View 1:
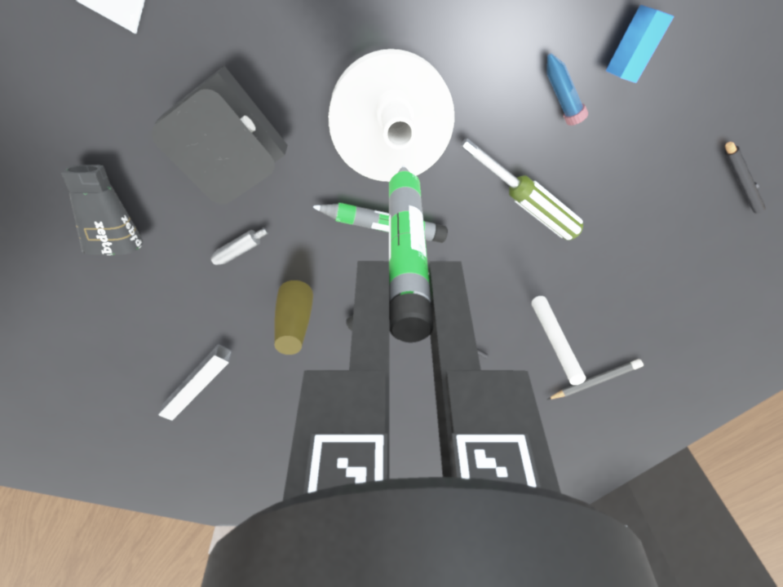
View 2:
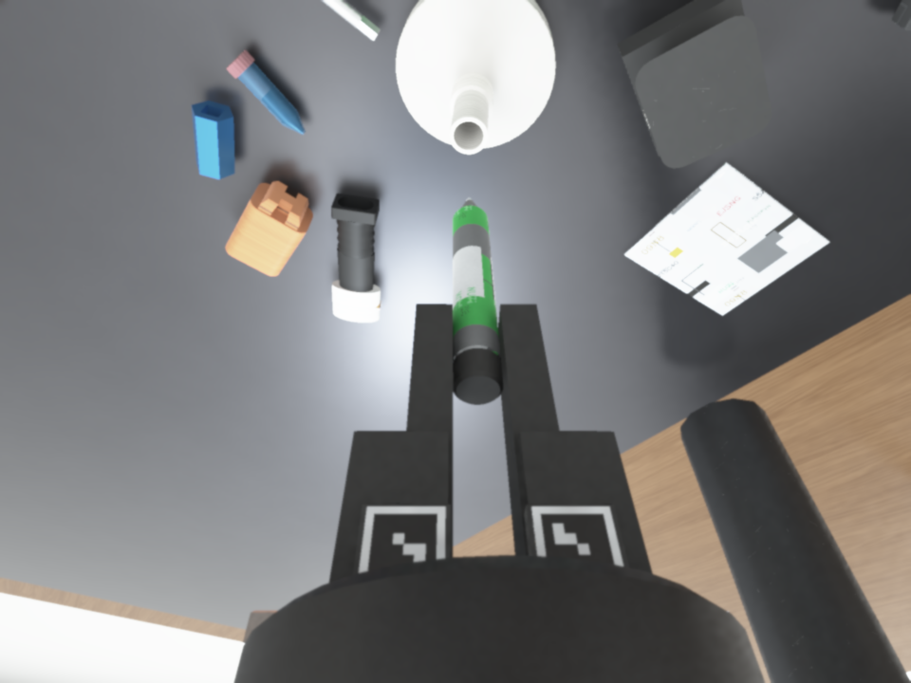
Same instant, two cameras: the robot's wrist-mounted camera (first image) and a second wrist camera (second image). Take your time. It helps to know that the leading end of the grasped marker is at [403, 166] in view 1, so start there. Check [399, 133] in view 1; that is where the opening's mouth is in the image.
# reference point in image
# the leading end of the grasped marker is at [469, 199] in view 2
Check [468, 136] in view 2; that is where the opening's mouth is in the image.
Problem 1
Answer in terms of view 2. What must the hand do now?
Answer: Tilt the grasped marker's tail end 4° to the left and 4° further from the camera, pivoting on its leading end. Shift the grasped marker 2.6 mm to the left and 2.2 mm nearer to the camera. Then slide it straight in.
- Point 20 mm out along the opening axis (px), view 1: [403, 147]
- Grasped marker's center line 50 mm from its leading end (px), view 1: [406, 227]
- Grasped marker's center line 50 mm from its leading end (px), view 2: [472, 271]
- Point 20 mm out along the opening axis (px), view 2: [466, 157]
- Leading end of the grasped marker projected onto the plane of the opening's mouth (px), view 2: [473, 141]
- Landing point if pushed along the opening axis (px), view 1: [395, 129]

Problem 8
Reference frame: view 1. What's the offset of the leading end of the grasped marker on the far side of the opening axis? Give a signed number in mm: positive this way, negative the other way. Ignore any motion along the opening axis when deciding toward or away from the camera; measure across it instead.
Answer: -2.9

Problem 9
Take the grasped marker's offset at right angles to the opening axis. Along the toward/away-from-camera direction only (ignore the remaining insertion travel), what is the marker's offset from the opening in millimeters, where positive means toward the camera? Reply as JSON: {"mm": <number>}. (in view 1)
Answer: {"mm": 2.9}
